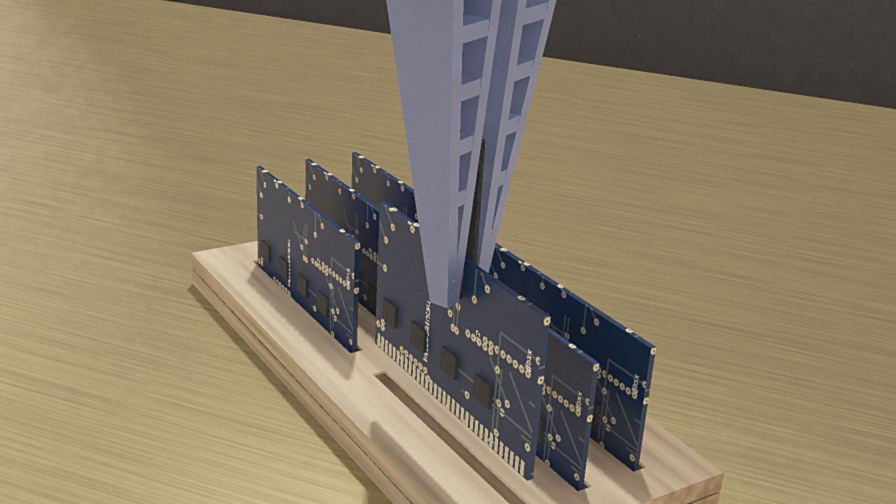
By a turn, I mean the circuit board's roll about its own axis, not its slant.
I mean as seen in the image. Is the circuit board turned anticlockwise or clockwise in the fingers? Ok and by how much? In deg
clockwise, 23.8°
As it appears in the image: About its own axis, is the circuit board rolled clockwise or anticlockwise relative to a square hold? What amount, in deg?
clockwise, 23.8°
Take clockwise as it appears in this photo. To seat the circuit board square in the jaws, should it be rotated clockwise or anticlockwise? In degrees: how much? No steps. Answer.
anticlockwise, 23.8°
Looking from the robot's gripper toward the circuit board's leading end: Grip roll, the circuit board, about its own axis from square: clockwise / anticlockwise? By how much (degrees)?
clockwise, 23.8°
